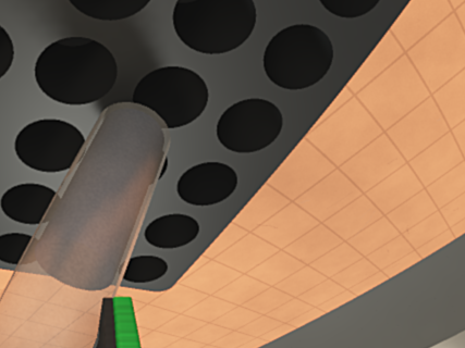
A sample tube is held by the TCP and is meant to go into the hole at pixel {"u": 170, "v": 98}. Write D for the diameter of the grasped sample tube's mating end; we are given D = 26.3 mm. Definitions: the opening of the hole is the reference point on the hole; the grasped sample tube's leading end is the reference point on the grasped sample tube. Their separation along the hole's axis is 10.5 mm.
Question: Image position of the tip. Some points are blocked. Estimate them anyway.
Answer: [134, 132]
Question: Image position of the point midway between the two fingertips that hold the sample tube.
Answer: [26, 324]
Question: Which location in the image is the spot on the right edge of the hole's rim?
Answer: [208, 91]
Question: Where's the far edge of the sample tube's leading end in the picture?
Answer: [140, 158]
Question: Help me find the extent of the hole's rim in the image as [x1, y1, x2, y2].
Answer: [132, 66, 208, 128]
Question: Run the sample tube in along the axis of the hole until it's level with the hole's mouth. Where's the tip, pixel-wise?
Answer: [130, 114]
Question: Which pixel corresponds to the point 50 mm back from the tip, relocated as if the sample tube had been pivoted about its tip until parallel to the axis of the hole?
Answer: [153, 247]
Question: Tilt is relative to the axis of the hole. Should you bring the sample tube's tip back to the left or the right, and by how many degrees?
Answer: The left, 21°
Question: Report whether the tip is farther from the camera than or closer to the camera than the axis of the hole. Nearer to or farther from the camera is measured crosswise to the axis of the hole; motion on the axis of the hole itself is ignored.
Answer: Farther
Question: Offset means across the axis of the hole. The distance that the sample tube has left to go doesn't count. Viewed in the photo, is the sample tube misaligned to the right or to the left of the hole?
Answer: Left
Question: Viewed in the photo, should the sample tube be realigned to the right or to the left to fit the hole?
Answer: Right
